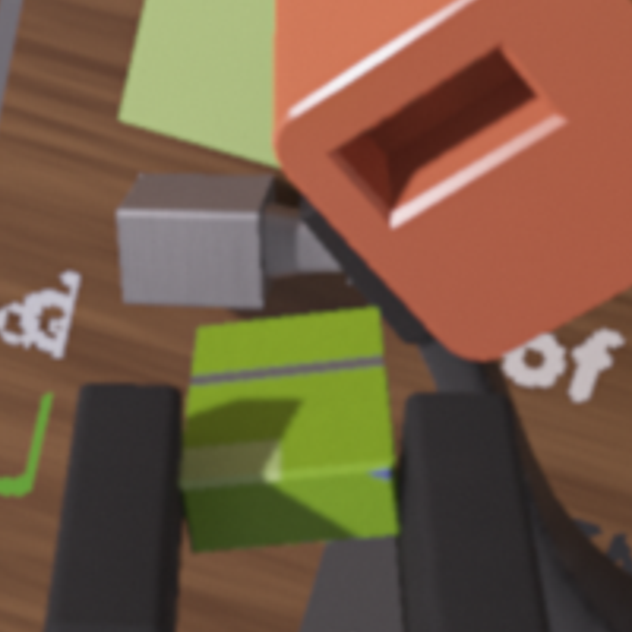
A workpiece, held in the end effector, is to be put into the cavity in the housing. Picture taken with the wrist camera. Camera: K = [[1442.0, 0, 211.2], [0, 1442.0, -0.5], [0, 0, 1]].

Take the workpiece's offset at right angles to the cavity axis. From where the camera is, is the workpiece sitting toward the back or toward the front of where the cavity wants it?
back
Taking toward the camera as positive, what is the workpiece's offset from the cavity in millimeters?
-8 mm
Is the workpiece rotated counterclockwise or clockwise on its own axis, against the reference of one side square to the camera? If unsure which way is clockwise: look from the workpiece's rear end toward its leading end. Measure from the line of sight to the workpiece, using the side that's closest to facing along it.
Counterclockwise
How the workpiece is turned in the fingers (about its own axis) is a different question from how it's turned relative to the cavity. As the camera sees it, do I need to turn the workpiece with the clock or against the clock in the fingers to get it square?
with
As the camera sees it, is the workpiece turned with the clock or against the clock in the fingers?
against
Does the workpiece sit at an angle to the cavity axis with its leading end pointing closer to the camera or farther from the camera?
Farther
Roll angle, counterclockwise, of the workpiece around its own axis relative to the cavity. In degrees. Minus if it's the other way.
-30
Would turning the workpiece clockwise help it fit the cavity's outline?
No.
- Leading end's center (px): [292, 347]
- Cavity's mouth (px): [445, 137]
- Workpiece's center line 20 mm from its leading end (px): [290, 499]
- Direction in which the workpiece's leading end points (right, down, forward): [0.06, -0.29, 0.95]
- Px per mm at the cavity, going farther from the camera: 9.5
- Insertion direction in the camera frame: [0.05, -0.46, 0.89]
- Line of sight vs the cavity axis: 33°
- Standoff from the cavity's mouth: 17 mm
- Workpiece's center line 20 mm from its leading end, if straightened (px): [293, 540]
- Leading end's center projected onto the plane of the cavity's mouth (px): [292, 224]
